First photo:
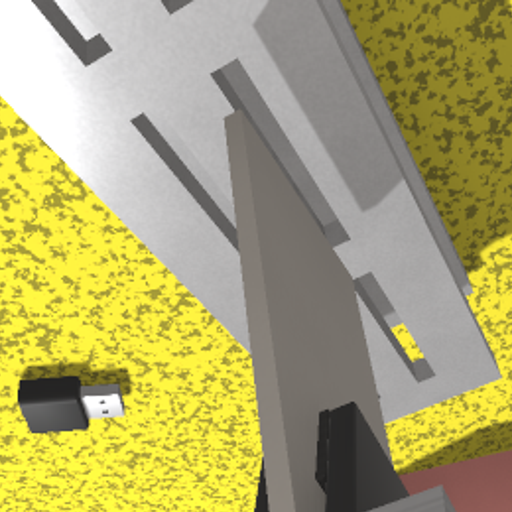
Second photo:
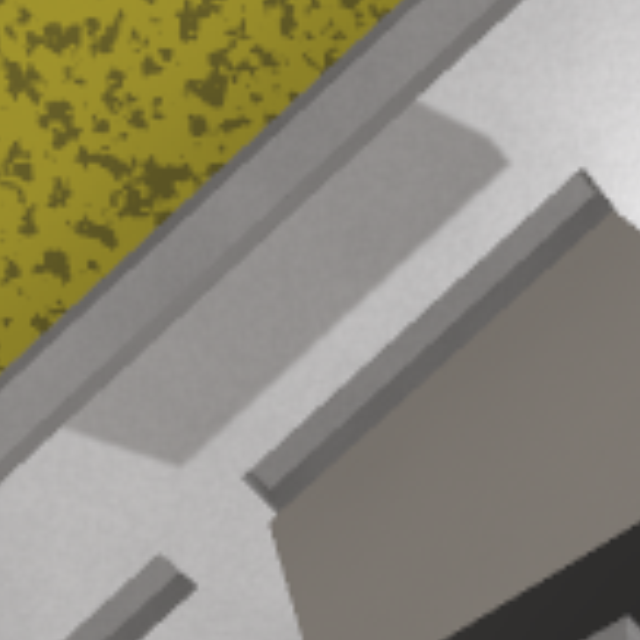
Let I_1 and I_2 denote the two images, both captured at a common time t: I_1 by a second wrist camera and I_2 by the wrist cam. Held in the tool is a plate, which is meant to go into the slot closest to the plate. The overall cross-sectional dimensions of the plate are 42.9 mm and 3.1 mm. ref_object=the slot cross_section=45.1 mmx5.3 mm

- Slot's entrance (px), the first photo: [288, 166]
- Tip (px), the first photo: [295, 206]
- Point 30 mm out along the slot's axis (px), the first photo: [310, 281]
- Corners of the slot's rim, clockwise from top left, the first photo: [209, 74], [237, 57], [350, 239], [328, 250]
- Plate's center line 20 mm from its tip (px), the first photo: [309, 286]
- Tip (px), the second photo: [449, 378]
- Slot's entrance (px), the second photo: [427, 343]
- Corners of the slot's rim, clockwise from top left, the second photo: [240, 478], [582, 166], [615, 208], [278, 514]
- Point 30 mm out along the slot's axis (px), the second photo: [495, 441]
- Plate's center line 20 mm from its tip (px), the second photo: [497, 450]
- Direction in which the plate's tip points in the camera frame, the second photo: [-0.29, -0.42, 0.86]
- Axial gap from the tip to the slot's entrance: 11 mm
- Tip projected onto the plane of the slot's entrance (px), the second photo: [426, 345]
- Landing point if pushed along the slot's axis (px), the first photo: [288, 166]
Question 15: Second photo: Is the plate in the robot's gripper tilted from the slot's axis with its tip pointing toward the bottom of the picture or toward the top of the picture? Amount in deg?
0°
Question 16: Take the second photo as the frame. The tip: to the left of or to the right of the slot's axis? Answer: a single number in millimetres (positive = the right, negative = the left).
0
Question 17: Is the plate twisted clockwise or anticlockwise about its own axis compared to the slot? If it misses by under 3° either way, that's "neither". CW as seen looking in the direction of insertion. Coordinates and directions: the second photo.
neither
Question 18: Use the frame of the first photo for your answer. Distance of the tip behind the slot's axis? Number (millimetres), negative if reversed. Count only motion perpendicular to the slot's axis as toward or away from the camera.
0
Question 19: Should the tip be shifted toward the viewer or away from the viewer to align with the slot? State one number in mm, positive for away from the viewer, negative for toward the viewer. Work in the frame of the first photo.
0
